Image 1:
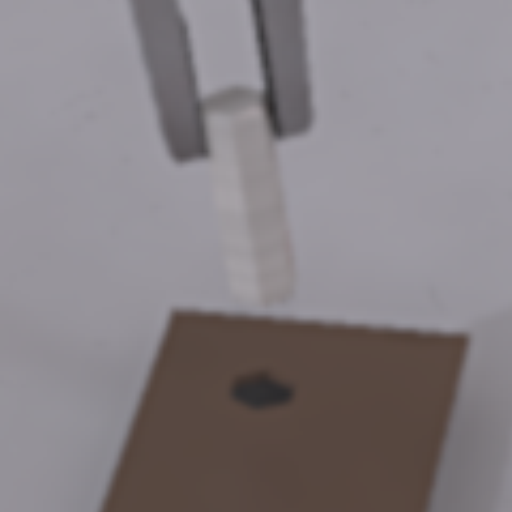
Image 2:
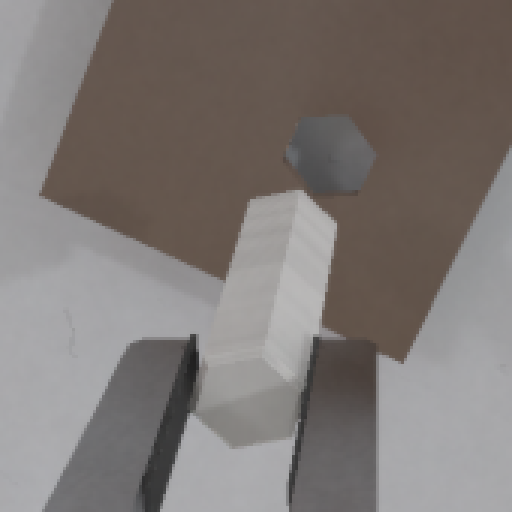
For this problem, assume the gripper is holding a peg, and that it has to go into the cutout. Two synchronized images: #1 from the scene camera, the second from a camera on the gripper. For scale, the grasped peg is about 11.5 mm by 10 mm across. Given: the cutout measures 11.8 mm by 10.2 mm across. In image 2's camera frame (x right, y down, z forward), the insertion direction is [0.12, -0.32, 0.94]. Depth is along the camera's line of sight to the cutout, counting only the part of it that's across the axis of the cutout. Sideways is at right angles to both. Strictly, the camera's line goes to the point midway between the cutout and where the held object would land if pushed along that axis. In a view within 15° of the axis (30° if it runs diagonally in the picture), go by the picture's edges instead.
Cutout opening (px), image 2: [329, 157]
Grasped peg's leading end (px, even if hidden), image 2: [287, 231]
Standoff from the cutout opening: 17 mm
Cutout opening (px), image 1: [262, 389]
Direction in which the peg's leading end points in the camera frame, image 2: [0.01, -0.38, 0.92]
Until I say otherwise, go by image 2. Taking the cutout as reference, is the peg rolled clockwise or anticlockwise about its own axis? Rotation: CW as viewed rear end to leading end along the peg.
Anticlockwise
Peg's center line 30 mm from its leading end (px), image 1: [237, 126]
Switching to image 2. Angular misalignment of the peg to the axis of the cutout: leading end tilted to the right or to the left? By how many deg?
Left, 7.7°
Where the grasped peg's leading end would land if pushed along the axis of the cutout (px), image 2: [318, 178]
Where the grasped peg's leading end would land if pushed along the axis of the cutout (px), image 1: [266, 379]
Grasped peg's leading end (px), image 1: [265, 292]
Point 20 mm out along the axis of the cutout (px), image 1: [260, 285]
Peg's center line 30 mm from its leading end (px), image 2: [253, 375]
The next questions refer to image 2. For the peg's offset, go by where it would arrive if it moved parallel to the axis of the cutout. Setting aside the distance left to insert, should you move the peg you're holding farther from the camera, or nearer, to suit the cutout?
Nearer
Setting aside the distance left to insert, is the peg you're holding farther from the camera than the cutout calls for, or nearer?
Farther
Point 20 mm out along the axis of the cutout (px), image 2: [292, 219]
